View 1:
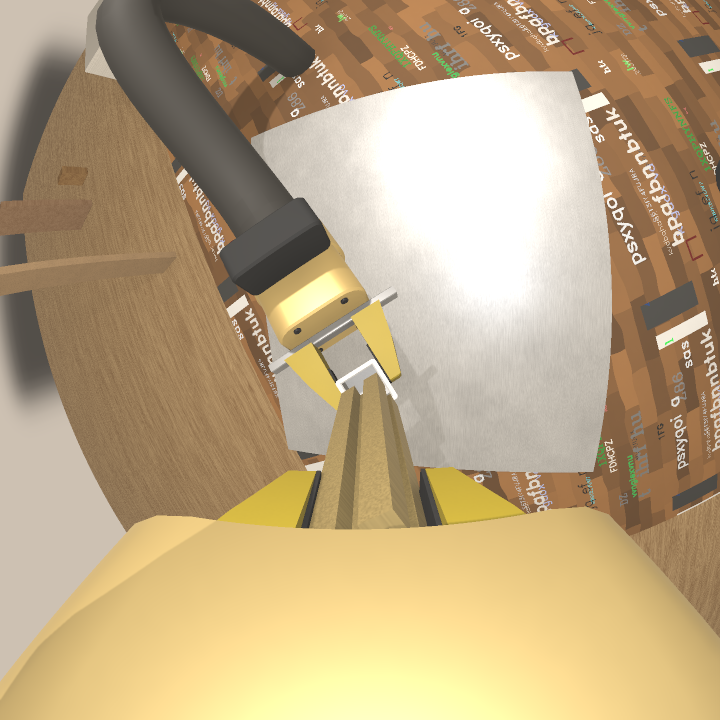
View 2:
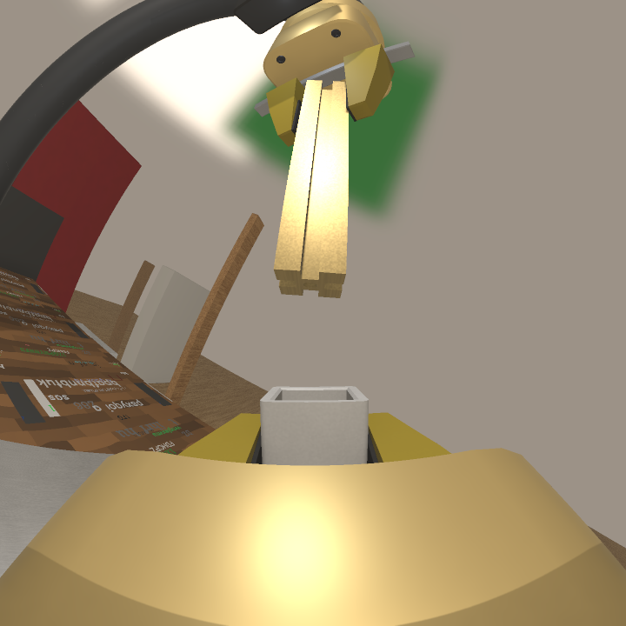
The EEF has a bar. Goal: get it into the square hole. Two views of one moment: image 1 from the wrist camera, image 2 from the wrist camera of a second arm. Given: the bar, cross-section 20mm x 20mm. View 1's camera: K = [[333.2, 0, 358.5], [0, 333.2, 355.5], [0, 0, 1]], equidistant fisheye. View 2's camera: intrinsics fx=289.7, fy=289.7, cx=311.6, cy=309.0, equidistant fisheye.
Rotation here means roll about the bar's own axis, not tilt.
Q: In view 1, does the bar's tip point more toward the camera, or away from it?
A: Away

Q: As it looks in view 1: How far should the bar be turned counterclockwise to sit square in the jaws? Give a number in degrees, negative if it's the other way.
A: -30

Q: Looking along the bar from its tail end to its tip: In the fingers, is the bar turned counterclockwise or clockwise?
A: Counterclockwise
